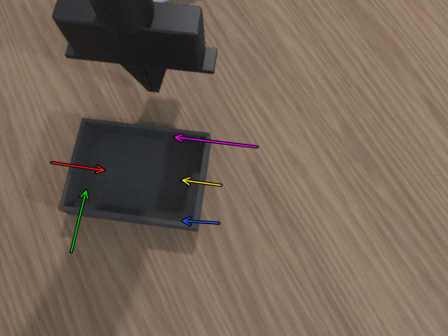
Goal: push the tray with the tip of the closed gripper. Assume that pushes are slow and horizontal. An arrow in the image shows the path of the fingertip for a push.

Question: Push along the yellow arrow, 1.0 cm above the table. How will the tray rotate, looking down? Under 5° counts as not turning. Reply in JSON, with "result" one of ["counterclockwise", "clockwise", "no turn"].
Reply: {"result": "no turn"}
